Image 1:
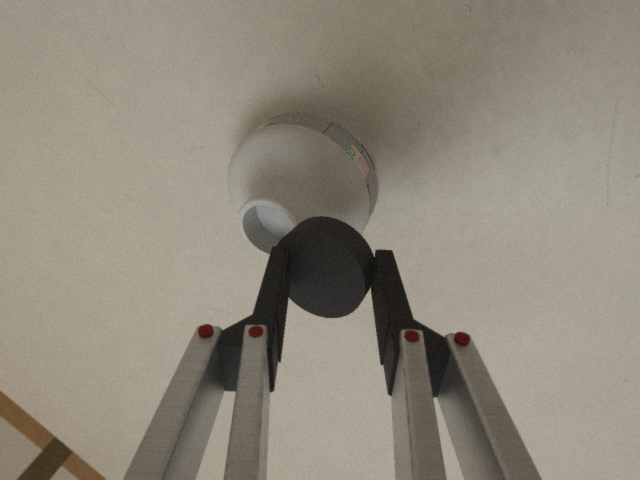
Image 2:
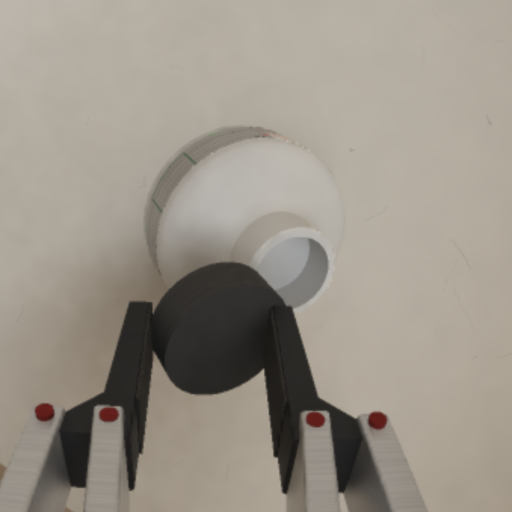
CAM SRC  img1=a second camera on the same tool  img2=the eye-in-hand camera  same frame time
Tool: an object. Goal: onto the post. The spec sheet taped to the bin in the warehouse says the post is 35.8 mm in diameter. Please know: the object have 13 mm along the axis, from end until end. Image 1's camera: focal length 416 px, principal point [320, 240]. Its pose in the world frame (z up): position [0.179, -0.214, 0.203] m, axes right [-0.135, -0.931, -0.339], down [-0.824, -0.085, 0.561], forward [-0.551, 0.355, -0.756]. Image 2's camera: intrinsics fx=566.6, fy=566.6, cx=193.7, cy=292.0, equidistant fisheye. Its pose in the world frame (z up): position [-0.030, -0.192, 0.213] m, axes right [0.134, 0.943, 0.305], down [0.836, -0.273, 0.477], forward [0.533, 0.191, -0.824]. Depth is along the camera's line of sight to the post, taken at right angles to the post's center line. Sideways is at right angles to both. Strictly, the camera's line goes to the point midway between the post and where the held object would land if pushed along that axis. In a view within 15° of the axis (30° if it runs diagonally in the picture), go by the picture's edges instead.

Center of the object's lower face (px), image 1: [330, 260]
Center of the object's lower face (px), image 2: [210, 318]
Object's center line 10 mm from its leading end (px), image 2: [224, 337]

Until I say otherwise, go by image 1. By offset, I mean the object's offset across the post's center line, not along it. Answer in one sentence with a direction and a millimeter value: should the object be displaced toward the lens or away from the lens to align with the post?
It should be displaced 19.0 mm away from the lens.

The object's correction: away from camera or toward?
Away from the camera.

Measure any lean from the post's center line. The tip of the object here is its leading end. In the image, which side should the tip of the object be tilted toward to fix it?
Left

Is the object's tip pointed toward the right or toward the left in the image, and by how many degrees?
Toward the right, 8°
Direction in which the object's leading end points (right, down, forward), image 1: [0.43, -0.45, 0.78]
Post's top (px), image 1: [269, 231]
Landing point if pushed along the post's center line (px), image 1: [340, 241]
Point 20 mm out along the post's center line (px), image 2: [319, 302]
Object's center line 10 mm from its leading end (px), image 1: [320, 271]
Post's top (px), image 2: [292, 274]
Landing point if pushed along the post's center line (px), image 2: [196, 296]

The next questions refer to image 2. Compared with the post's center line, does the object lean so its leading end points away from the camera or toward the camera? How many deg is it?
Toward, 8°

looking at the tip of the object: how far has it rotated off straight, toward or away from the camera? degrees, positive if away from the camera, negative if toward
-8°
